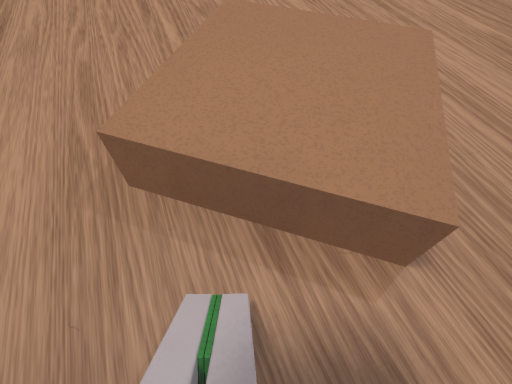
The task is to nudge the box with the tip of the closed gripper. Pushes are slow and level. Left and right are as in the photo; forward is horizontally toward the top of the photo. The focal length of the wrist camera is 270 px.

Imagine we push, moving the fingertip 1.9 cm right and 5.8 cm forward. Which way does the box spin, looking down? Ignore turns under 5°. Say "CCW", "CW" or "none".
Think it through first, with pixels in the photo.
The push goes from (217, 311) to (270, 172).
In the photo, it goes mostly up.
The center of mass is at (295, 100). Projected to the push's height, it's at (292, 116).
The push's line passes through the center of mass.
Pushing up, through the center of mass, slides it with almost no turn.
Answer: none
